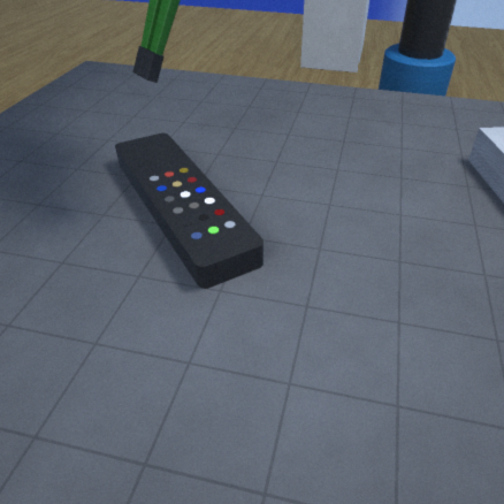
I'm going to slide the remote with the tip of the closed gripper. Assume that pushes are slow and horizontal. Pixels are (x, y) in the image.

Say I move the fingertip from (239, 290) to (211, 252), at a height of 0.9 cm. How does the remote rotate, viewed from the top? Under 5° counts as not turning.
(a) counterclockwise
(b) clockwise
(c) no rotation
c
